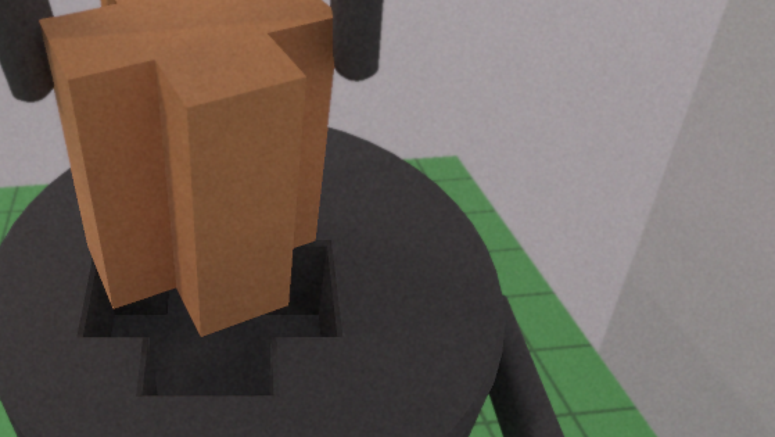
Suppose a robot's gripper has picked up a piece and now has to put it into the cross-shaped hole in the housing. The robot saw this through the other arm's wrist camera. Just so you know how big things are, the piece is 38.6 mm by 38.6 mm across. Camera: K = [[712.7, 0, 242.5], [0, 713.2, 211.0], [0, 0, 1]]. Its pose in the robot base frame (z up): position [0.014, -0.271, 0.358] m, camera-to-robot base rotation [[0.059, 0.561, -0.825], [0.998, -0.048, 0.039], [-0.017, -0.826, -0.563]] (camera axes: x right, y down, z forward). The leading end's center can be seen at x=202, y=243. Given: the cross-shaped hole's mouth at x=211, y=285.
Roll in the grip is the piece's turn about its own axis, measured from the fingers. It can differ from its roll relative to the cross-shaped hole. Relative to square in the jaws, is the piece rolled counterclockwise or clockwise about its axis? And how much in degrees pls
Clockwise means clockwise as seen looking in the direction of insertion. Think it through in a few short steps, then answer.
Across its leading end, its midline runs from x=99, y=275 to x=295, y=212
Square in the fingers, that would run from x=96, y=242 to x=307, y=243
So it's rolled about 24° counterclockwise
Final answer: 24 deg counterclockwise

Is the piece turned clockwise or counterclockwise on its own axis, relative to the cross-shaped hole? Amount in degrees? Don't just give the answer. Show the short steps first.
Across its leading end, its midline runs from x=99, y=275 to x=295, y=212
Matched to the cross-shaped hole, that would run from x=96, y=242 to x=307, y=243
So it's rolled about 24° counterclockwise
Final answer: 24 deg counterclockwise

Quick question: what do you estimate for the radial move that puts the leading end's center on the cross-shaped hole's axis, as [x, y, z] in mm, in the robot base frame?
[6.0, 1.5, -1.1]

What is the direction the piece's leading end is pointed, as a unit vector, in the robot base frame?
[-0.18, -0.01, -0.98]

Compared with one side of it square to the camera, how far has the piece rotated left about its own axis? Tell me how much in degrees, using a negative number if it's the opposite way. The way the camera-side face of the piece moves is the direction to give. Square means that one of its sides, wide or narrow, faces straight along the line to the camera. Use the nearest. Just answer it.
-20

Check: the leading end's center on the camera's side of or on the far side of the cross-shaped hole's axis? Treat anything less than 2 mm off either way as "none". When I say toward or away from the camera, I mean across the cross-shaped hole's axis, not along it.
Far side

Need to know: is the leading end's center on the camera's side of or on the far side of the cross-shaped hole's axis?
Far side

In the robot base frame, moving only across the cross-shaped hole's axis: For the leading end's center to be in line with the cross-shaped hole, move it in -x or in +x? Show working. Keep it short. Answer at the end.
Move right ≈ 1.4 mm, along [-0.02, 1.00, 0.00]
Move away from the camera ≈ -6.1 mm, along [-0.98, -0.02, 0.18]
x: 1.4 × -0.02 + -6.1 × -0.98 = 6.0 mm
Final answer: +x

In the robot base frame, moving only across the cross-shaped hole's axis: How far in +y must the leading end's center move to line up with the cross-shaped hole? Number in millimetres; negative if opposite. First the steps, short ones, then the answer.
Move right ≈ 1.4 mm, along [-0.02, 1.00, 0.00]
Move away from the camera ≈ -6.1 mm, along [-0.98, -0.02, 0.18]
y: 1.4 × 1.0 + -6.1 × -0.02 = 1.5 mm
Final answer: 1.5

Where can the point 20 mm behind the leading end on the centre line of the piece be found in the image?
x=197, y=159

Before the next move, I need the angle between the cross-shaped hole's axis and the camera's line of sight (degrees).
39

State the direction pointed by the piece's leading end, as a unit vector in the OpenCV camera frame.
[0.00, 0.71, 0.70]

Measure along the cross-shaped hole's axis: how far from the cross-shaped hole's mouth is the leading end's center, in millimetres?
5.0 mm

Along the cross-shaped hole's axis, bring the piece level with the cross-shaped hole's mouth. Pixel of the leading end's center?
x=203, y=261

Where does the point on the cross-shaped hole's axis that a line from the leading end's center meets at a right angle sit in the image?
x=211, y=268
